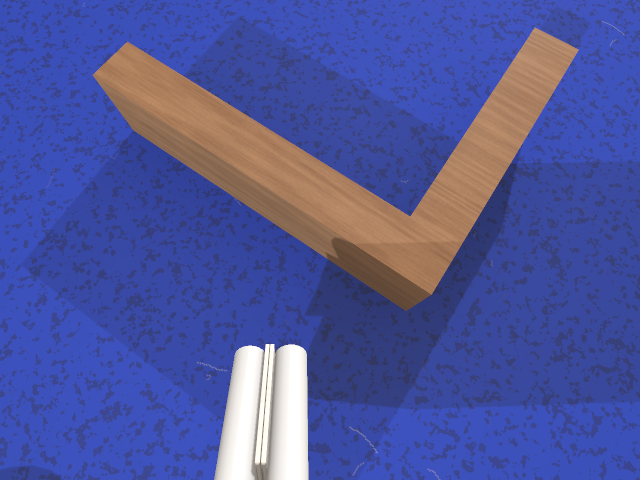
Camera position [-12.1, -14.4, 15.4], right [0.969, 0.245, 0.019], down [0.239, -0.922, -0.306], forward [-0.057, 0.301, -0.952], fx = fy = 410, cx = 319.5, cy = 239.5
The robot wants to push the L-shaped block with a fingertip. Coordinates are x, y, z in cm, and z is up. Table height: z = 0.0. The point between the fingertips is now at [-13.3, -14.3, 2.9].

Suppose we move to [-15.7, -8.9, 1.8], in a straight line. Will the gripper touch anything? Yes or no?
Yes

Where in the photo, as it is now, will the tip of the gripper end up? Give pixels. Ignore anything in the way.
[253, 191]

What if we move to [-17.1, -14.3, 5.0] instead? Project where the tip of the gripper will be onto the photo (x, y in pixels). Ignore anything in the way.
[118, 316]

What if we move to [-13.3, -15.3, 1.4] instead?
[266, 390]

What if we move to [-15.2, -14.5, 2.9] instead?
[209, 350]

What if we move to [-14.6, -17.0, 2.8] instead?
[201, 444]

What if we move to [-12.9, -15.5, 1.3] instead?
[278, 402]

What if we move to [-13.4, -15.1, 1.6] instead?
[265, 385]
